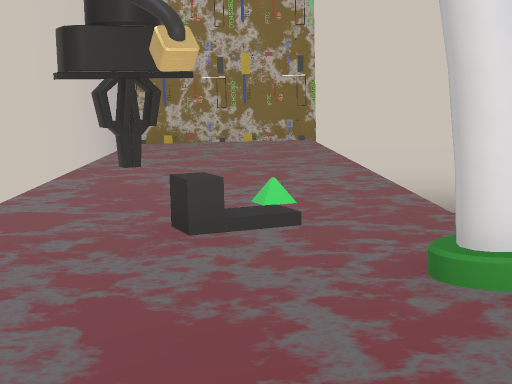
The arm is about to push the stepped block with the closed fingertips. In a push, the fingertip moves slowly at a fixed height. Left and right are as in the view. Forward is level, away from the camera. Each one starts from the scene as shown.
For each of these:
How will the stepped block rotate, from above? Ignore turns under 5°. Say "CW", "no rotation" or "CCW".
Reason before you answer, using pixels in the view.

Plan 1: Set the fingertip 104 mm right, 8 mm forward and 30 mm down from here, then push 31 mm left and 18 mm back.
Center of mass: [217, 208]
Path: [243, 195] to [209, 198]
Looking along the push, its line passes 16 mm left of the center of mass.
Pushing on the left turns it clockwise.
Answer: CW

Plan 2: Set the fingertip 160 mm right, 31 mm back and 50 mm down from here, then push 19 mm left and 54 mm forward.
Center of mass: [217, 208]
Path: [306, 221] to [282, 212]
Looking along the push, its line passes 62 mm right of the center of mass.
Pushing on the right turns it counterclockwise.
Answer: CCW

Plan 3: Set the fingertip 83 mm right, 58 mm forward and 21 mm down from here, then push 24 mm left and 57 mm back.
Center of mass: [217, 208]
Path: [223, 180] to [194, 188]
Looking along the push, its line passes 14 mm right of the center of mass.
Pushing on the right turns it counterclockwise.
Answer: CCW

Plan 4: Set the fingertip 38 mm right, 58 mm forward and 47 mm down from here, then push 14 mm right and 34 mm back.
Center of mass: [217, 208]
Path: [179, 207] to [190, 211]
Looking along the push, its line passes 20 mm right of the center of mass.
Pushing on the right turns it counterclockwise.
Answer: CCW

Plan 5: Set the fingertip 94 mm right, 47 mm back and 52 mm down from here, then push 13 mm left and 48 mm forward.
Center of mass: [217, 208]
Path: [232, 228] to [219, 219]
Looking along the push, its line passes 1 mm left of the center of mass.
That leaves almost no lever to turn it.
Answer: no rotation

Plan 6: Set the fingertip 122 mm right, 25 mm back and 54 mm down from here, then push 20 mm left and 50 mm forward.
Center of mass: [217, 208]
Path: [264, 225] to [242, 217]
Looking along the push, its line passes 27 mm right of the center of mass.
Pushing on the right turns it counterclockwise.
Answer: CCW
